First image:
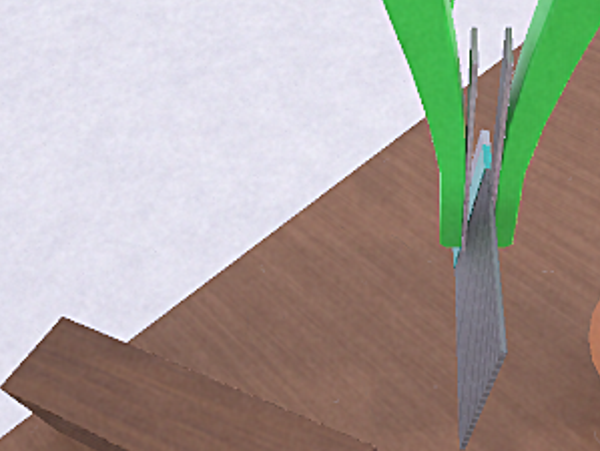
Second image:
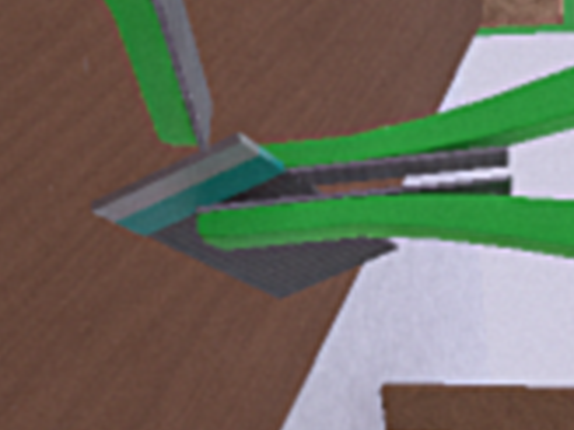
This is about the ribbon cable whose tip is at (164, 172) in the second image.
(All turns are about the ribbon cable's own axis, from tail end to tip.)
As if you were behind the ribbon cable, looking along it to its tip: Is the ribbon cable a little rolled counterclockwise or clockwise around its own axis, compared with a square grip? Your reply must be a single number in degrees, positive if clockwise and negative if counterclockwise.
12
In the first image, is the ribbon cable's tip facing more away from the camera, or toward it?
Away
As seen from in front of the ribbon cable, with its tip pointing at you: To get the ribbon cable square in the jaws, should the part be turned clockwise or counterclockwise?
Clockwise
